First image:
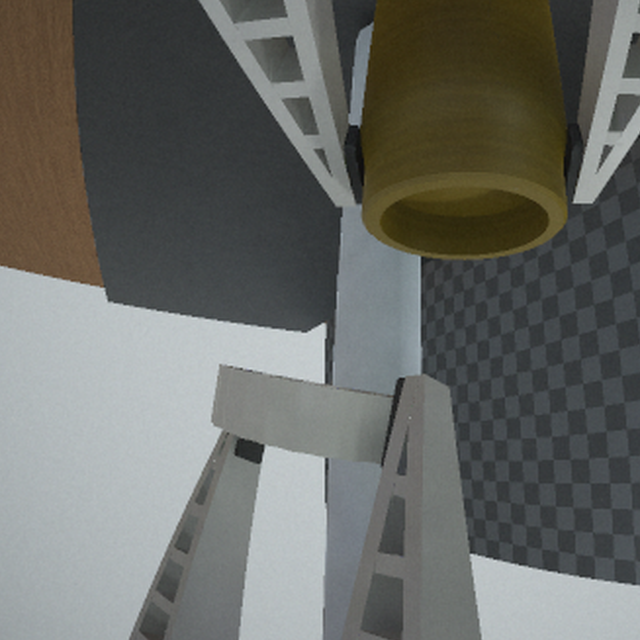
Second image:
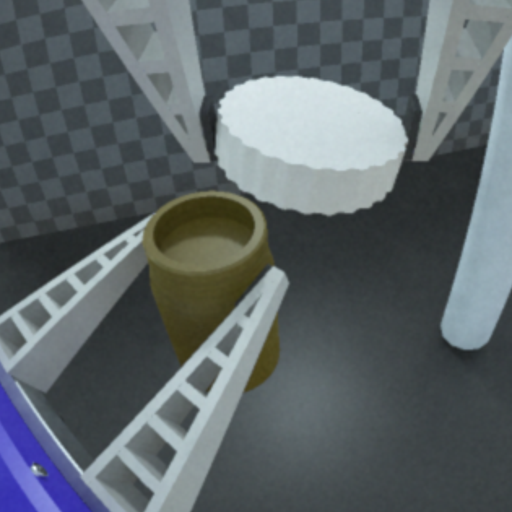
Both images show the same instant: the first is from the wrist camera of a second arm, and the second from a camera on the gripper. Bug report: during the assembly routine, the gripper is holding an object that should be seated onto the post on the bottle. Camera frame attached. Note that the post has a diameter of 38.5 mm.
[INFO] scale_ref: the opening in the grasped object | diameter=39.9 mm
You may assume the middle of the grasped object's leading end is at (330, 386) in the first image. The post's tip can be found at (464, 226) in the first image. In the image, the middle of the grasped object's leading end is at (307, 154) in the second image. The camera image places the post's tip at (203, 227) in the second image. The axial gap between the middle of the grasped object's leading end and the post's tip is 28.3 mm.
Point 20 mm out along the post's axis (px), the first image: (465, 332)
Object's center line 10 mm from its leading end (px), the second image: (313, 120)
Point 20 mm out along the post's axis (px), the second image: (194, 172)
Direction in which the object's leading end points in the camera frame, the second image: [-0.16, 0.80, 0.57]
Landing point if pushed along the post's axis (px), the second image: (306, 238)
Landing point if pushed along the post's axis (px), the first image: (338, 255)

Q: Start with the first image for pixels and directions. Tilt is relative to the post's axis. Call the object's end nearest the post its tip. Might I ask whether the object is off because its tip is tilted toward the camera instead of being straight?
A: Yes

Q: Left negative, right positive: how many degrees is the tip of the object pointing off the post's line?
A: 7°

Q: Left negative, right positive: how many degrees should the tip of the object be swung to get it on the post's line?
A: -7°

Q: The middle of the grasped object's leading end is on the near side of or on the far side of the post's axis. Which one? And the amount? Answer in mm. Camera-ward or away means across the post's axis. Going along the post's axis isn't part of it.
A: Far side, 18.8 mm

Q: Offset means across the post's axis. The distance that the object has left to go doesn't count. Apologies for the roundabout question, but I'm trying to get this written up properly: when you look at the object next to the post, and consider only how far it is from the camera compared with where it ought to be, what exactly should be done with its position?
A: Move it closer to the camera

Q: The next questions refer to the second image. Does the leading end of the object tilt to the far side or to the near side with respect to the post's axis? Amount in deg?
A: Far side, 2 degrees

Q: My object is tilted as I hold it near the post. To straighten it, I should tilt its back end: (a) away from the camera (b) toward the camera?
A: a
